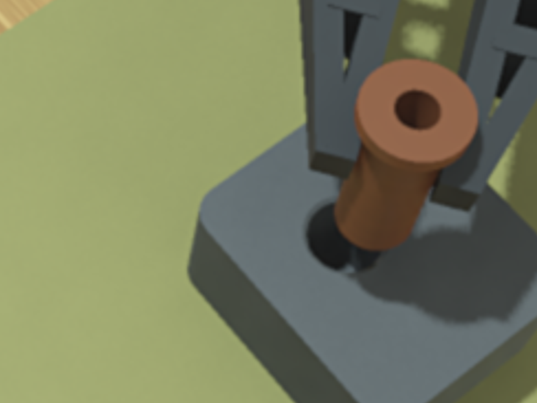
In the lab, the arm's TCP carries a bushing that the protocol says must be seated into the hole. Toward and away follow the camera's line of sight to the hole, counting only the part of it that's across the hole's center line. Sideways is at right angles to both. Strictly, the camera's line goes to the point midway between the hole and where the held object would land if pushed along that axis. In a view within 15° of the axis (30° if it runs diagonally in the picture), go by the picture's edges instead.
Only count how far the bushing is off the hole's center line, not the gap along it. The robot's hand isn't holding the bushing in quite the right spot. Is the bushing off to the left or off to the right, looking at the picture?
It's off to the right.
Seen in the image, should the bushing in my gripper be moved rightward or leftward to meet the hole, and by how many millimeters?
Leftward, 2.3 mm
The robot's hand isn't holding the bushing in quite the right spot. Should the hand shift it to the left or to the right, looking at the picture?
It should shift it to the left.
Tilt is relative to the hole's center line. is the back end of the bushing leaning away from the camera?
yes
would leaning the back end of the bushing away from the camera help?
no
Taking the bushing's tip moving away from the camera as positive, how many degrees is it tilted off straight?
-3°
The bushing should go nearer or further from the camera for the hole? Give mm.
Further, 2.5 mm.
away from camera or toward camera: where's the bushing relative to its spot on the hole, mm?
toward camera, 2.5 mm
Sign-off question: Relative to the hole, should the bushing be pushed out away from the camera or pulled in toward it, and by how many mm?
Out away from the camera, 2.5 mm
